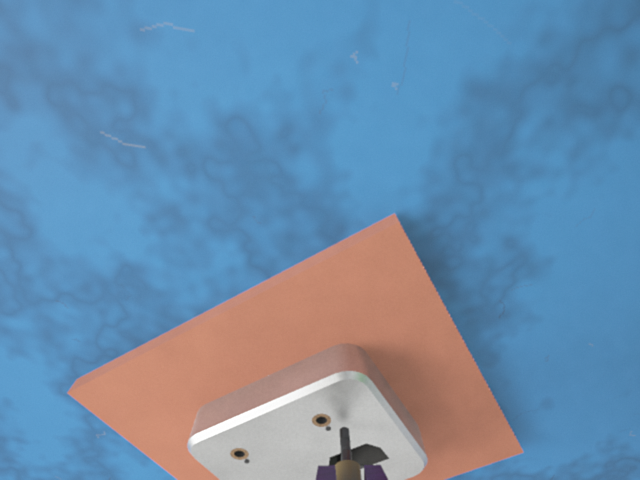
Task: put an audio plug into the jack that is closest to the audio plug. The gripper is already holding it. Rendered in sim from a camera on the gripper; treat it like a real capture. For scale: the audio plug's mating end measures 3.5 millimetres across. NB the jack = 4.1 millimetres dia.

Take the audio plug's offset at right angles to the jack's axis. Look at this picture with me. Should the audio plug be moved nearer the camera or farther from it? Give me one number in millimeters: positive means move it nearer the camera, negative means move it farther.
+2.4 mm
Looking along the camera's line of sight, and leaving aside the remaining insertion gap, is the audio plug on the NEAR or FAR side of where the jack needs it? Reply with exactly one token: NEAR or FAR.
FAR
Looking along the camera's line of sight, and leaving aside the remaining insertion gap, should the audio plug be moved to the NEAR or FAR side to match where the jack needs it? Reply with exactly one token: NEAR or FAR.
NEAR
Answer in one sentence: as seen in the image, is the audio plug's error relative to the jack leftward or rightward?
Its error is rightward.
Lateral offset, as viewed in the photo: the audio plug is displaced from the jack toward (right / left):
Right
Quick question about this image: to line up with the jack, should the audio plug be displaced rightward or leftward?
It should be displaced leftward.
